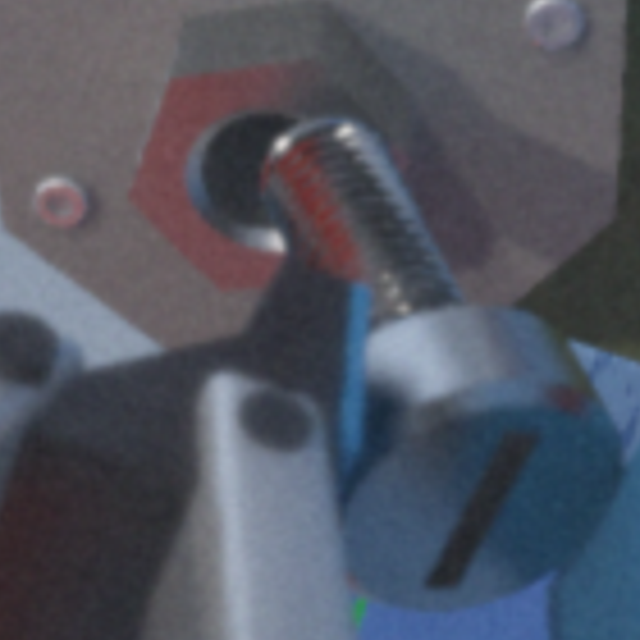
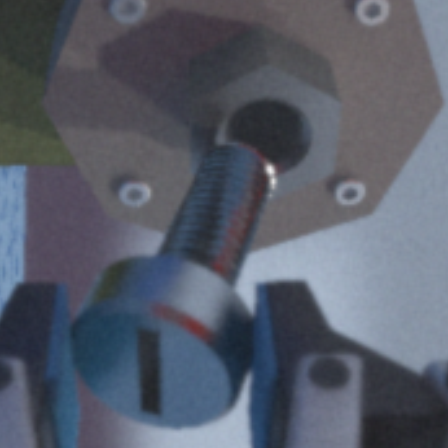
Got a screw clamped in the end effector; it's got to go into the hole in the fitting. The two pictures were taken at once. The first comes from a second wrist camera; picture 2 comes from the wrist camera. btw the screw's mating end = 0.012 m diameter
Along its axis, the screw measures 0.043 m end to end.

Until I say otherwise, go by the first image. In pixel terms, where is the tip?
(323, 169)
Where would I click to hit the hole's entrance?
(266, 179)
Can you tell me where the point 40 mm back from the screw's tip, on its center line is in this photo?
(465, 481)
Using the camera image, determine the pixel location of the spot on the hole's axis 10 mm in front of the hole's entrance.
(258, 237)
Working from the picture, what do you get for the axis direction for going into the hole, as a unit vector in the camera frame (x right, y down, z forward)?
[-0.03, -0.58, 0.81]
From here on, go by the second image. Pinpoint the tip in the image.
(238, 172)
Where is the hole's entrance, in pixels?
(264, 138)
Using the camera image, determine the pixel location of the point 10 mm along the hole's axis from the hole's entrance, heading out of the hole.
(270, 176)
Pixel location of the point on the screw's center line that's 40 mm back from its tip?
(158, 355)
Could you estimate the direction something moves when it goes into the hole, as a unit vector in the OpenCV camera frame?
[0.00, -0.68, 0.74]
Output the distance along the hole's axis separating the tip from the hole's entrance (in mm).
2.9 mm
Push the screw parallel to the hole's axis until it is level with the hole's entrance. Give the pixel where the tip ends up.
(237, 162)
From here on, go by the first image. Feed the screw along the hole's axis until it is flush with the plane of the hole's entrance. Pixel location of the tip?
(325, 154)
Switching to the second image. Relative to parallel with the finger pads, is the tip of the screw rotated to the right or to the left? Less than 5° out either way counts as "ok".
Right
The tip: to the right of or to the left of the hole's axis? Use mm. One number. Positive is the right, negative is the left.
-4.7
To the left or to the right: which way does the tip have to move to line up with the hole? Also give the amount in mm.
Right, 4.7 mm
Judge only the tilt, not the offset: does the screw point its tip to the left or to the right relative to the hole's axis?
Right
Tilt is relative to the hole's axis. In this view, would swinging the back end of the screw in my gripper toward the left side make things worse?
Yes
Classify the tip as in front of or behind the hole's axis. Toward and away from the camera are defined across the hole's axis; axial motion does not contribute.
Behind
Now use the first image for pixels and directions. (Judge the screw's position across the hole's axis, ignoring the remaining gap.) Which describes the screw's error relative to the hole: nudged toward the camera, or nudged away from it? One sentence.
It's nudged toward the camera.
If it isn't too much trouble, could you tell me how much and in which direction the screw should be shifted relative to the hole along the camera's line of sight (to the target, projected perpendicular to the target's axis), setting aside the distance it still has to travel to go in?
3.3 mm away from the camera
